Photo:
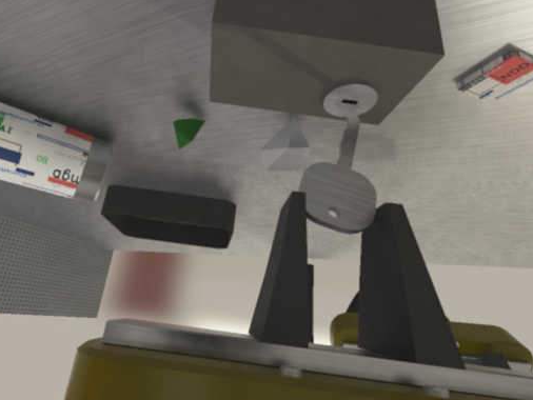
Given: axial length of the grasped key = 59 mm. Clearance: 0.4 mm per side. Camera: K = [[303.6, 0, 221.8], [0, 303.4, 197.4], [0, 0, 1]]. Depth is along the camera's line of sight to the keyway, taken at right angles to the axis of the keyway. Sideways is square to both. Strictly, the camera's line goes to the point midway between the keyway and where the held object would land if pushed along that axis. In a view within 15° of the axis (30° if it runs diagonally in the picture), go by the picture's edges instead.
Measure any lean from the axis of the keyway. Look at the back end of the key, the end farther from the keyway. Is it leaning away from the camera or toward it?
Toward it
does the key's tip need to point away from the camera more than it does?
no
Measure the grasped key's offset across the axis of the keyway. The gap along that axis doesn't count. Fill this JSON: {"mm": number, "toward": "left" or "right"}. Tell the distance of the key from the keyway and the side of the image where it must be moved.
{"mm": 1.3, "toward": "left"}
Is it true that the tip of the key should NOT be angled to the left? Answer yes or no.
no
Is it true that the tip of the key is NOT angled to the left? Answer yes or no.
yes
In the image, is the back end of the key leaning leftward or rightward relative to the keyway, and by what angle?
Leftward, 8°
